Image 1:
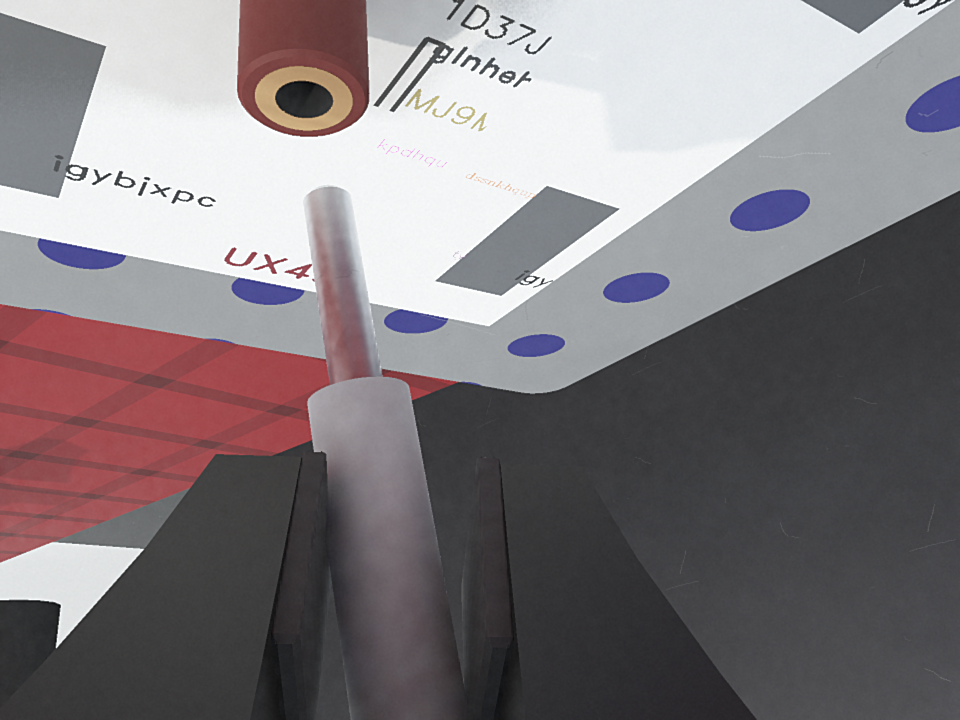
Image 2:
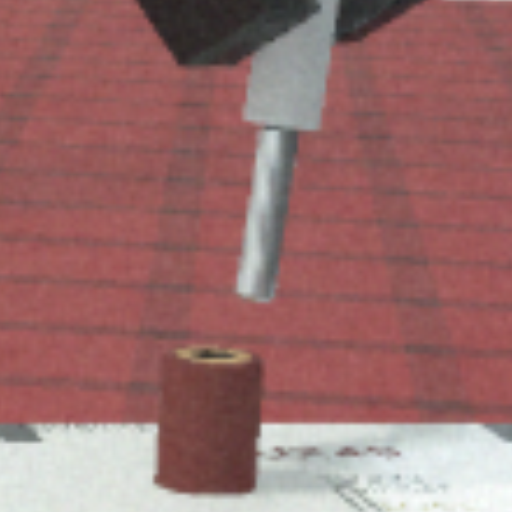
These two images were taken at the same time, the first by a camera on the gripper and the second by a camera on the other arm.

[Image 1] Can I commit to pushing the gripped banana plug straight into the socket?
No. Swing the gripped banana plug's rear end 7° left, pivoting on its tip. Move the gripped banana plug 1.7 mm left and 4.0 mm to the near side. Then slide it straight in.
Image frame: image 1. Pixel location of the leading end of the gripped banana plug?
(326,194)
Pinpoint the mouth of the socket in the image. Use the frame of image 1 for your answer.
(304,99)
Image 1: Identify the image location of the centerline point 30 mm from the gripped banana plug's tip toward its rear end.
(384,555)
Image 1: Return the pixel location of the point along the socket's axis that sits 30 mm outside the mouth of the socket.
(305,459)
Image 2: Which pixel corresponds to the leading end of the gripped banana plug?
(253,300)
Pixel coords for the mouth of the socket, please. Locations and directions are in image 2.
(212,355)
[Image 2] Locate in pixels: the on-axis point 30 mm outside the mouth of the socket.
(229,63)
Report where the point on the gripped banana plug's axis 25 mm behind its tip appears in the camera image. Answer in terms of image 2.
(291,55)
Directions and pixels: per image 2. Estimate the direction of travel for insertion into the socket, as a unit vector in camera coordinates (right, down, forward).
[-0.04, 0.98, 0.19]
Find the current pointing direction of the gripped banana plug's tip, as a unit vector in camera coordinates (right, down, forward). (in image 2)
[-0.14, 0.98, 0.11]
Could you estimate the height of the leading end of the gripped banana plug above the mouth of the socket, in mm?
6.3 mm
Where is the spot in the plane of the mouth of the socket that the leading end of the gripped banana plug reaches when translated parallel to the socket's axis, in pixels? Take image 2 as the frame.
(250,361)
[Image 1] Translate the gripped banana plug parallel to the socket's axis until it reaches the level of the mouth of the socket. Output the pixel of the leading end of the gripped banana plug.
(325,131)
